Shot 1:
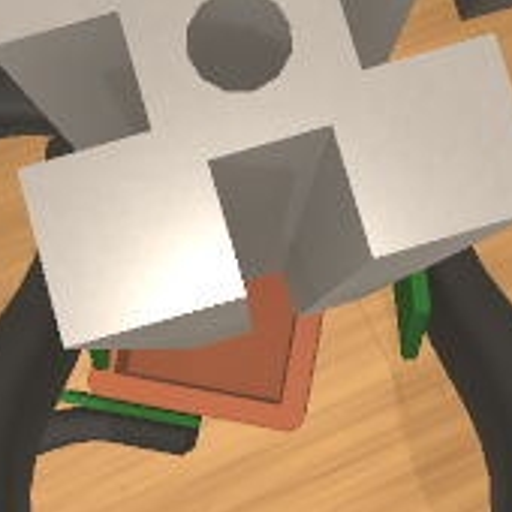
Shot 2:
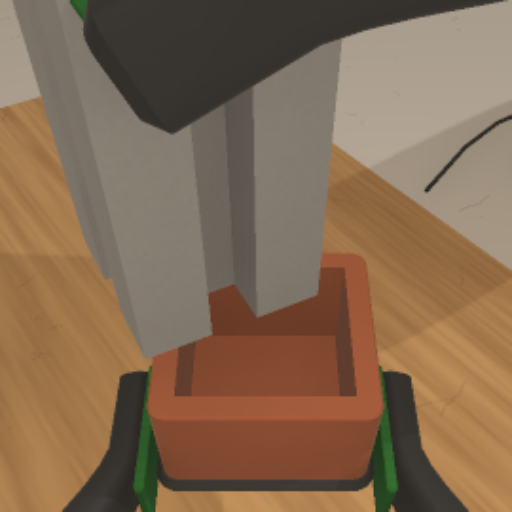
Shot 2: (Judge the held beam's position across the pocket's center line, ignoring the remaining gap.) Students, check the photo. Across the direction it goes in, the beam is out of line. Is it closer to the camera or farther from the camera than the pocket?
Farther
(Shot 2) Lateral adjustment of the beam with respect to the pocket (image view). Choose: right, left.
Right
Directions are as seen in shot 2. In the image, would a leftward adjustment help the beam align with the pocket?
No
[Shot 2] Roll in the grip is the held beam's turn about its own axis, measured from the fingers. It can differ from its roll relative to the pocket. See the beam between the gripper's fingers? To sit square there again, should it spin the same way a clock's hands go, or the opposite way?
It should spin the same way as a clock's hands, by 14°.
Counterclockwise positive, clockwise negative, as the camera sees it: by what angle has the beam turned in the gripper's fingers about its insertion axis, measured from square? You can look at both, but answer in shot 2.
14°
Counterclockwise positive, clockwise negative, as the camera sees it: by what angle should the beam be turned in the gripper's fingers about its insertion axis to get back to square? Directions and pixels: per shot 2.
-14°
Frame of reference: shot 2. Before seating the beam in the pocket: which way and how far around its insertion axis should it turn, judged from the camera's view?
clockwise 27°
